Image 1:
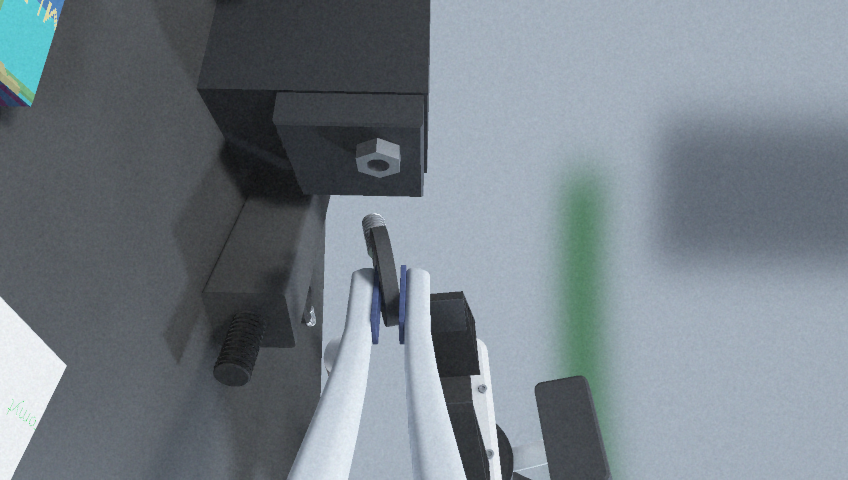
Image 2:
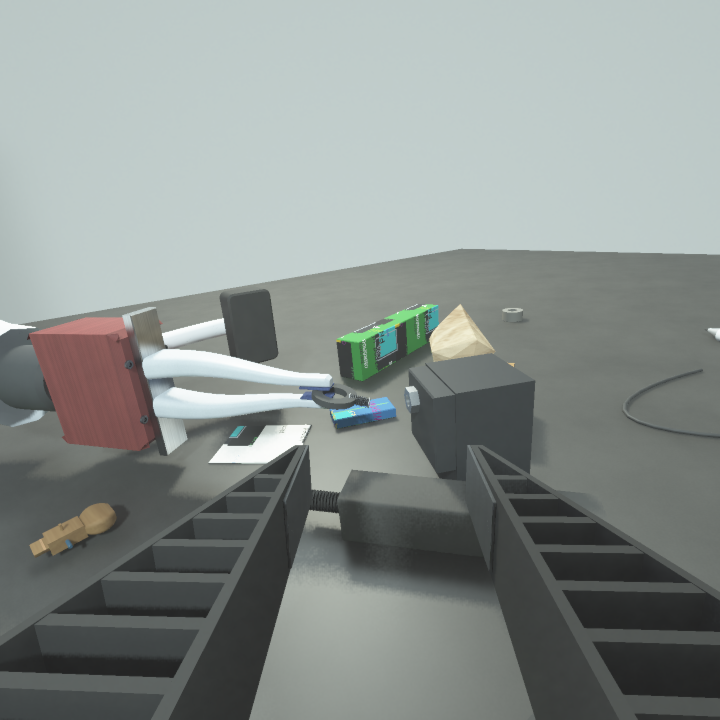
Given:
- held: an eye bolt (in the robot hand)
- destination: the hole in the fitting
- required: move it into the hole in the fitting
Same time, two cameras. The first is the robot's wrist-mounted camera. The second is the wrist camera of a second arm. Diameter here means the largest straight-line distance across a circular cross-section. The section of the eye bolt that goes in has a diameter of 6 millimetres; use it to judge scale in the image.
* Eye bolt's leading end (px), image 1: [372, 220]
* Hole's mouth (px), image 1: [378, 165]
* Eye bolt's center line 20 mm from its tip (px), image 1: [385, 279]
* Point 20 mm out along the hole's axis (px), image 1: [373, 230]
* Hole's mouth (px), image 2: [407, 400]
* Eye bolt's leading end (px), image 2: [369, 402]
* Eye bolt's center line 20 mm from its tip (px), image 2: [331, 395]
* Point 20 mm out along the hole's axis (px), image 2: [369, 406]
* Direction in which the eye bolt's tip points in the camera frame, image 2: [0.98, 0.19, -0.09]
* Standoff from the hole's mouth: 19 mm
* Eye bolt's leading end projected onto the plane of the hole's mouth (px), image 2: [405, 397]
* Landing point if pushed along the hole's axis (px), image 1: [377, 157]

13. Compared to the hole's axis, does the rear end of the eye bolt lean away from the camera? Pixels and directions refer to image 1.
No

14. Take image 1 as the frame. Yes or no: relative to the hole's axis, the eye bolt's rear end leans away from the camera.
No

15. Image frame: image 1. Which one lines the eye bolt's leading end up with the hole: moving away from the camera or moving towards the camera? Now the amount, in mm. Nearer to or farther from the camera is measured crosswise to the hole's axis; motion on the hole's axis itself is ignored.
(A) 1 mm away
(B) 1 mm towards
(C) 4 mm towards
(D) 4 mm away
D

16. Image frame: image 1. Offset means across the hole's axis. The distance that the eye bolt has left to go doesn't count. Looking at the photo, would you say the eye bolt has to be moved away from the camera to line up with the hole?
Yes

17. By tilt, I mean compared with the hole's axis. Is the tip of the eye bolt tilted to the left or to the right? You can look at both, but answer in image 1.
The tip is tilted to the left.

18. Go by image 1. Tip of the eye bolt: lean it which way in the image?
Right

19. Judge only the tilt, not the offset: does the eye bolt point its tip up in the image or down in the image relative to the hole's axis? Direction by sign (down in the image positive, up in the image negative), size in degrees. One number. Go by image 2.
21

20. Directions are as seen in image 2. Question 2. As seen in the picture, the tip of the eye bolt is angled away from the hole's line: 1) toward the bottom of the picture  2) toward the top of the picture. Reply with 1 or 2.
1

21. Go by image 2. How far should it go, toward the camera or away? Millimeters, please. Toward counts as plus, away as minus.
+4 mm

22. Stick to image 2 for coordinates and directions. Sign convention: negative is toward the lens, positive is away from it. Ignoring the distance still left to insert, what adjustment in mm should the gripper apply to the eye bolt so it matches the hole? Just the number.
-4
